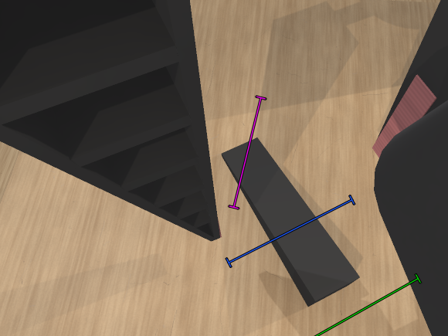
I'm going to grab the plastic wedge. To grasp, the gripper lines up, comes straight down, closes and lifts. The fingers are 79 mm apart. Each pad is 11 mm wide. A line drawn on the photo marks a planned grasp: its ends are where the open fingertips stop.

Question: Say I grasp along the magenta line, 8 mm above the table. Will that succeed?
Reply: No
